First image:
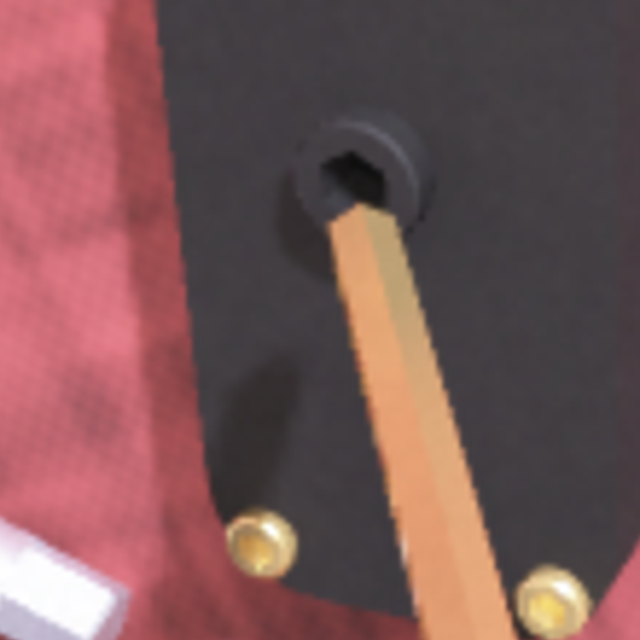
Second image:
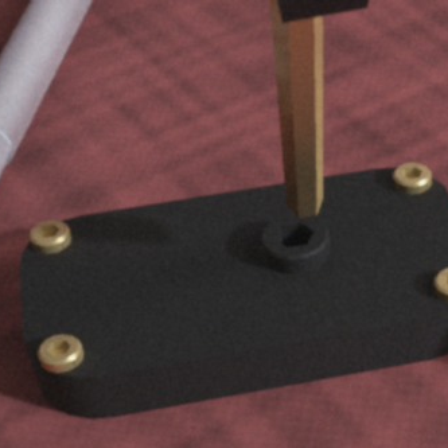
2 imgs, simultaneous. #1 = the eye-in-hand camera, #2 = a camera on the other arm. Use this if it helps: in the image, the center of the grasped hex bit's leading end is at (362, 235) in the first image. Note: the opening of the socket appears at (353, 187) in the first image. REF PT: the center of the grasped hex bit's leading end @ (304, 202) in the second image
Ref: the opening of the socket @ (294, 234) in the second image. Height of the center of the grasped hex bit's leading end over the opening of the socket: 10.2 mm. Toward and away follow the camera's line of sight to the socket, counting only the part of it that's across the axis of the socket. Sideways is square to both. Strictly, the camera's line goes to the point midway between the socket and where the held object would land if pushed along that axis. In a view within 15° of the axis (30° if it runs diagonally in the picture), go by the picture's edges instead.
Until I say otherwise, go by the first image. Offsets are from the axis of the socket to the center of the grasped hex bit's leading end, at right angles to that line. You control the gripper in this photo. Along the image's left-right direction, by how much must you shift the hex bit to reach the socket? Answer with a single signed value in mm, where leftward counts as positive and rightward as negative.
+3 mm

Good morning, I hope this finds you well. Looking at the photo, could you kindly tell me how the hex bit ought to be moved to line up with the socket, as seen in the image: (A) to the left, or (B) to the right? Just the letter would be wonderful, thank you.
A

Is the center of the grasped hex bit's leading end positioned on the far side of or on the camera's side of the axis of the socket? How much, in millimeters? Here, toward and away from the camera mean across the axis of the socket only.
camera's side, 5 mm

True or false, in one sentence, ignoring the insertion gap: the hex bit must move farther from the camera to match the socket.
True, it must move farther from the camera.

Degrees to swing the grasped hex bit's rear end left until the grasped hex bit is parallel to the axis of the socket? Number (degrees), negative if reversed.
24
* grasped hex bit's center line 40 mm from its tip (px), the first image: (443, 542)
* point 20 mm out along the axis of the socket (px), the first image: (239, 300)
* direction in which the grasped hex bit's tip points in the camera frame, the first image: [-0.12, -0.59, 0.80]
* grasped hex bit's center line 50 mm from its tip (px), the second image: (297, 34)
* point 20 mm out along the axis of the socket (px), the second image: (282, 126)
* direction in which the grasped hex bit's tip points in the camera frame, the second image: [-0.05, 0.15, 0.99]
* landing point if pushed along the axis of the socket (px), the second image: (309, 255)
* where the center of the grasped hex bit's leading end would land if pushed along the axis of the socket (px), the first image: (416, 179)

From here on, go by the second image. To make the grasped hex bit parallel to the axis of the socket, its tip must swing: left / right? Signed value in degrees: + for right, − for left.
1
